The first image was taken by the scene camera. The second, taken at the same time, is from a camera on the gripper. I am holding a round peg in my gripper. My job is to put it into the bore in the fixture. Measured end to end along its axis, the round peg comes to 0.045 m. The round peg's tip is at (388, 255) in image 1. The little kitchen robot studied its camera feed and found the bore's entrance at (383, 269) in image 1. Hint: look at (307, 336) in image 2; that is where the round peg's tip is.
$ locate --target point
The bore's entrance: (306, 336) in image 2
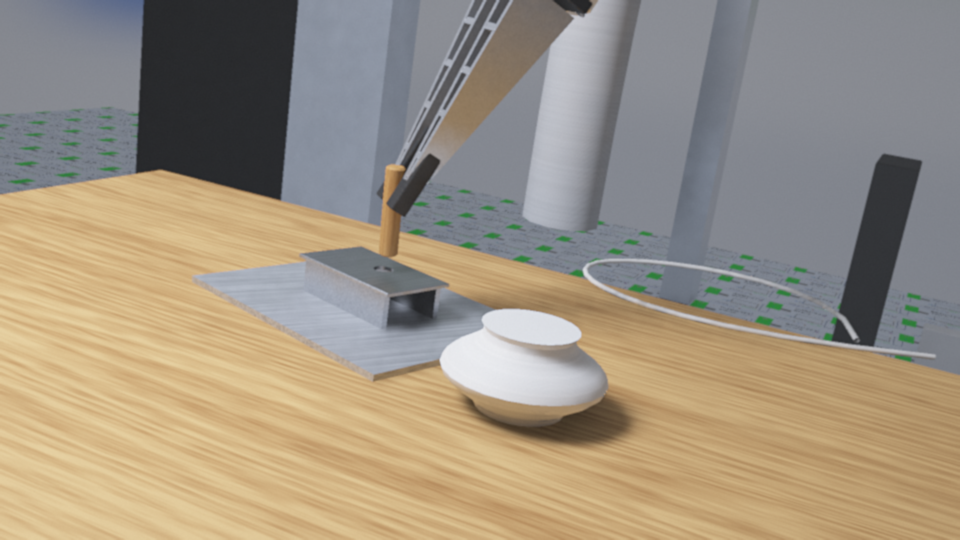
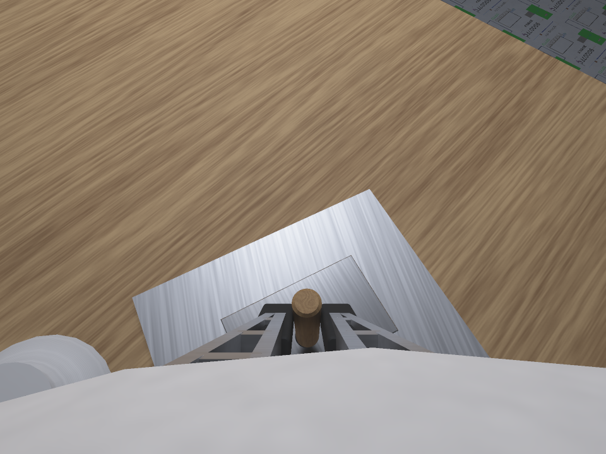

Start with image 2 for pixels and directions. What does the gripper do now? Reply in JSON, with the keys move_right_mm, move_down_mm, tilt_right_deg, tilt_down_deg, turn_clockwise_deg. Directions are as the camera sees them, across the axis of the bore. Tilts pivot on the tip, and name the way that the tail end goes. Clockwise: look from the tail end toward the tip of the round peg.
{"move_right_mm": -0.3, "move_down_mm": -1.5, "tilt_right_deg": 1, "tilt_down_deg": 2, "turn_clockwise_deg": 0}
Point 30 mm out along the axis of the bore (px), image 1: (390, 210)
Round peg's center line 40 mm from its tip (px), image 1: (395, 175)
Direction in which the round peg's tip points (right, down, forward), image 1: [-0.11, 0.95, 0.30]
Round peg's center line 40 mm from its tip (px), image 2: (306, 306)
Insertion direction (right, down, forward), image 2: [0.00, 0.46, 0.89]
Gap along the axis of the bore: 7.2 mm
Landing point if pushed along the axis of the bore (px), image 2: (307, 339)
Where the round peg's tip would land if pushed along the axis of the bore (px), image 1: (386, 269)
